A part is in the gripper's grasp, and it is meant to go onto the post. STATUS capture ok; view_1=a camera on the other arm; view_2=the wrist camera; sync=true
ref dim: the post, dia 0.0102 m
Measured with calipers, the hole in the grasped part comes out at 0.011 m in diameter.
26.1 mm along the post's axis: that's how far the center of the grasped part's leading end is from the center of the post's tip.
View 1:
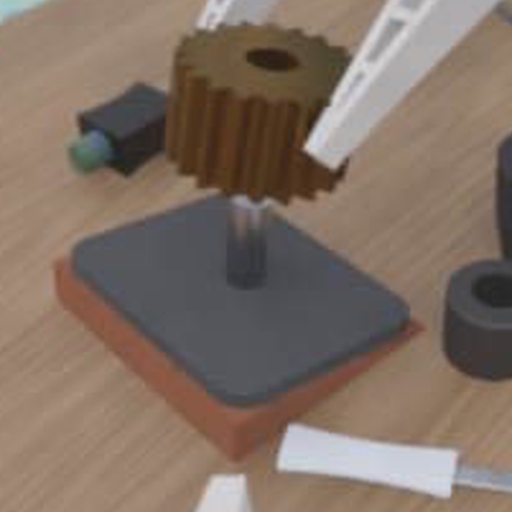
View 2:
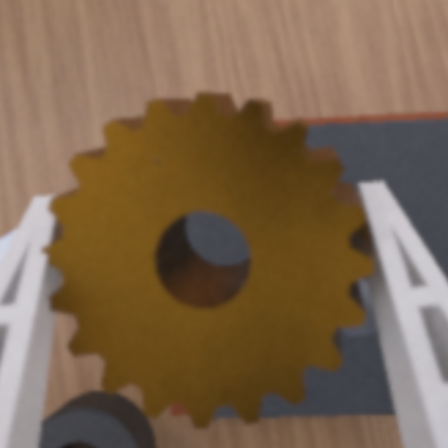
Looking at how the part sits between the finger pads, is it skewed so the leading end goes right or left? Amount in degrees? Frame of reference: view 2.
Right, 8°
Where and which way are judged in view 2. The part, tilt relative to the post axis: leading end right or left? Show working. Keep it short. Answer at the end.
Leading end at (224, 226)
20 mm back along its center line: (204, 257)
If it were straight, that would be at (216, 255)
The difference has a component of 12.7 px left
At about 8.67 px/mm, that's 12.7 / 8.67 = 1.5 mm
Its rear end leans asin(1.5 / 20) = 4° that way, so its leading end points right
Final answer: Right
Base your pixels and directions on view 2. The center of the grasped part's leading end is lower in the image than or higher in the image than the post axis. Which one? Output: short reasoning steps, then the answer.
Leading end at (224, 226), post at (357, 307)
Gap along the axis ≈ 26.1 mm
Pushed straight on, it lands at (230, 202)
Its miss has a component of 103.7 px up in the image
Scale that way ≈ 5.66 px/mm
Offset = 103.7 / 5.66 = 18.3 mm
Final answer: Higher
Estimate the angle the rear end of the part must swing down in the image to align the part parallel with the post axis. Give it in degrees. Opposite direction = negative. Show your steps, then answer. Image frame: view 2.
Leading end at (224, 226)
20 mm back along its center line: (204, 257)
If it were straight, that would be at (216, 255)
The difference has a component of 1.6 px down in the image
At about 8.71 px/mm, that's 1.6 / 8.71 = 0.2 mm
Its rear end leans asin(0.2 / 20) = 1° that way, so its leading end points up in the image
Final answer: -1
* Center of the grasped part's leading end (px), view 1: (256, 155)
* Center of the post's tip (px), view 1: (252, 197)
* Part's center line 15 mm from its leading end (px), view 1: (267, 90)
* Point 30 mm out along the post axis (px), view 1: (263, 84)
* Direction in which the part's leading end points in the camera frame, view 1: [-0.22, 0.75, 0.62]
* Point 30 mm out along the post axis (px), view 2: (387, 369)
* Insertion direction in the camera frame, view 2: [0.06, 0.01, 1.00]
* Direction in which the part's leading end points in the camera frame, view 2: [0.13, 0.00, 0.99]
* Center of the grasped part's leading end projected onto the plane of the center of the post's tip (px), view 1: (245, 261)
